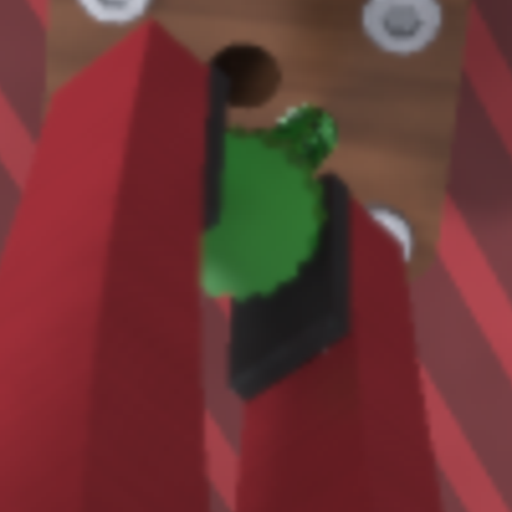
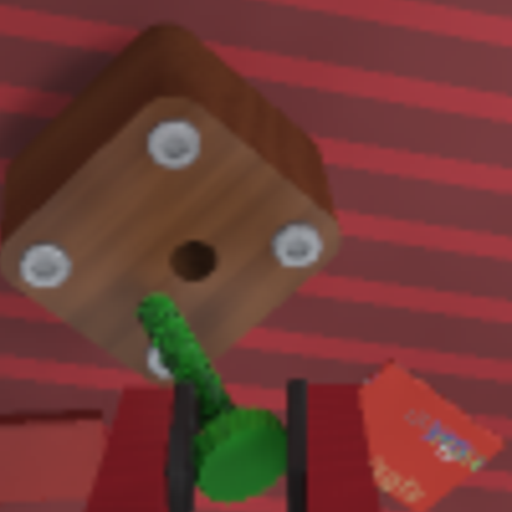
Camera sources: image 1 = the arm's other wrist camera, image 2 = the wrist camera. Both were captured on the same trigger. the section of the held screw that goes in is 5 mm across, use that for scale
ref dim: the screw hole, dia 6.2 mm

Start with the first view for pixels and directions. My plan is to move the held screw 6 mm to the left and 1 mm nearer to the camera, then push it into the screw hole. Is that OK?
Not yet. Tilt the held screw's rear end 9° to the right and 17° further from the camera, pivoting on its tip. Then make that move, and slide it straight in.
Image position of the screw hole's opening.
(243, 76)
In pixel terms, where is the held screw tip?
(309, 133)
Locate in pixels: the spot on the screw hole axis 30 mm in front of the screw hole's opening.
(211, 270)
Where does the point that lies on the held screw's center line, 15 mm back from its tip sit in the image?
(274, 172)
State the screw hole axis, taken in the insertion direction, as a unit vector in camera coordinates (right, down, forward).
[0.04, -0.47, 0.88]
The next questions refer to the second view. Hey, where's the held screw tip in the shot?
(154, 308)
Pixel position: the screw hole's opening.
(193, 261)
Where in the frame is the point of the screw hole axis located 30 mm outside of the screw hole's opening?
(208, 405)
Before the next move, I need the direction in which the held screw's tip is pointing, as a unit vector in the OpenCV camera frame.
[-0.43, -0.62, 0.65]
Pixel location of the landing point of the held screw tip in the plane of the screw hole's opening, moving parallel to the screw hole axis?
(152, 283)
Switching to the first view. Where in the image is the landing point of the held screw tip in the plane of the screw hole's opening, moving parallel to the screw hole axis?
(313, 100)
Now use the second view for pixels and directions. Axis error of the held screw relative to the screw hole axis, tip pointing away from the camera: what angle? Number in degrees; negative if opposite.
-7
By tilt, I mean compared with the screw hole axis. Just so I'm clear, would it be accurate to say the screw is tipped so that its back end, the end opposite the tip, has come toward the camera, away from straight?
No
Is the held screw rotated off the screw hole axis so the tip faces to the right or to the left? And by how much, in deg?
18° left
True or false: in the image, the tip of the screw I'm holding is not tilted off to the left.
False
